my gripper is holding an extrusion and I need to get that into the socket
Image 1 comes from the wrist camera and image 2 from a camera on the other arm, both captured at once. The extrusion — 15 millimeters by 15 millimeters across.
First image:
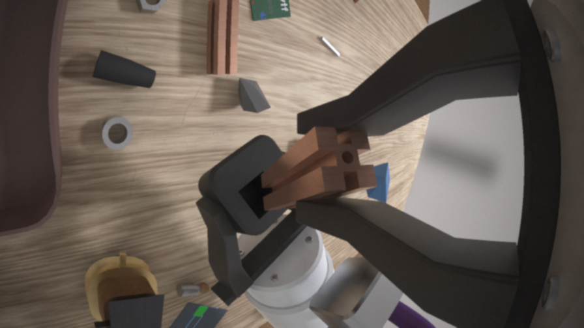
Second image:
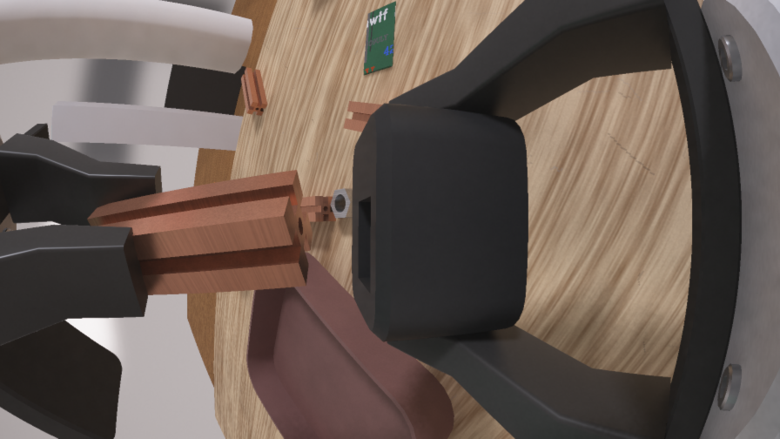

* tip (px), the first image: (279, 191)
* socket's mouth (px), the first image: (261, 194)
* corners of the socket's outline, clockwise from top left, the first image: (237, 191), (263, 170), (282, 197), (259, 219)
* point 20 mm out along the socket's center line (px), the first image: (283, 190)
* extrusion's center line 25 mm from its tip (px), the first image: (303, 179)
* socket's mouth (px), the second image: (363, 242)
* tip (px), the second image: (300, 226)
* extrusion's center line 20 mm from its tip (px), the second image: (203, 237)
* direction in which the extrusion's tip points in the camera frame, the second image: [0.99, -0.12, 0.01]
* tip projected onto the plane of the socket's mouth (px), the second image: (364, 226)
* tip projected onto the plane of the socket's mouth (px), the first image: (267, 193)

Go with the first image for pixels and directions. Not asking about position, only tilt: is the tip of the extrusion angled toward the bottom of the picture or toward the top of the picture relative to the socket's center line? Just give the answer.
down

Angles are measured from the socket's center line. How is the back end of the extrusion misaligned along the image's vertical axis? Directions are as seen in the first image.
Tilted up

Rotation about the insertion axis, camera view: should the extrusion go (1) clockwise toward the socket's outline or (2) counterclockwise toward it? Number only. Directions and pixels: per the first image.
2

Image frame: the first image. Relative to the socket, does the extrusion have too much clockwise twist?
Yes.

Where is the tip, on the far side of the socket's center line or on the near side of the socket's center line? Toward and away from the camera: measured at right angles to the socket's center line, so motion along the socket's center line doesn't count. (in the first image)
far side

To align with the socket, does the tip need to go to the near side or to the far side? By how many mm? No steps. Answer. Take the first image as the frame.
3 mm to the near side

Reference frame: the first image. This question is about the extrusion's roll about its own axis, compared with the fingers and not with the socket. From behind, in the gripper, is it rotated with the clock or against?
against

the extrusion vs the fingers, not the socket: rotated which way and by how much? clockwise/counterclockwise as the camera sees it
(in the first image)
counterclockwise, 3°

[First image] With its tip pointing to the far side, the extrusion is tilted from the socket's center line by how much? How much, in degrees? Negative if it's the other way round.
11

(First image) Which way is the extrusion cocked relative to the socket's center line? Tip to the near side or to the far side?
far side

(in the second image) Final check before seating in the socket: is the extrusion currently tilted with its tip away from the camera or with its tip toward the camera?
It is tilted with its tip 10° toward the camera.

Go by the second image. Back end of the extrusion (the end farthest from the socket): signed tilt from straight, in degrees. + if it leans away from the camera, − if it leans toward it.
10°

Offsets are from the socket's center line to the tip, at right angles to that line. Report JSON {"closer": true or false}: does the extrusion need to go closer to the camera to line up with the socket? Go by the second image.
{"closer": false}

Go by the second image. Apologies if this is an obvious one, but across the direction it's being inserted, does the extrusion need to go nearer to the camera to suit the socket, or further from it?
further
